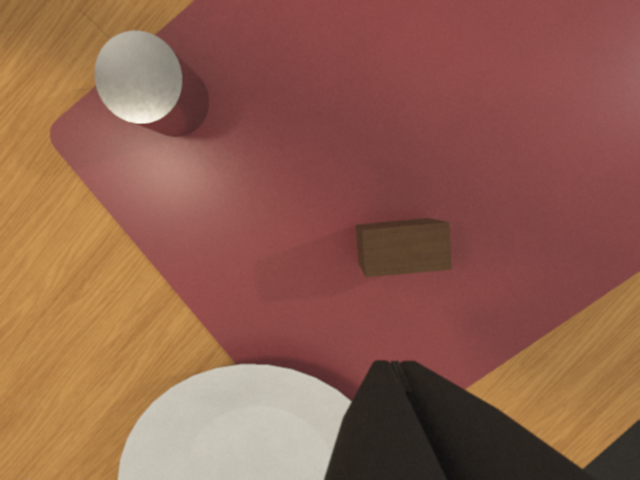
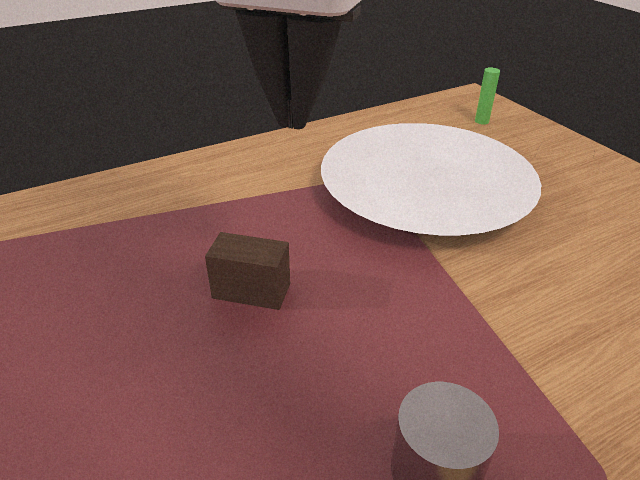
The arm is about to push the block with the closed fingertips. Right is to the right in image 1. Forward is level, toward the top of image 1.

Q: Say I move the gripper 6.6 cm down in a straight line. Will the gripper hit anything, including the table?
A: No
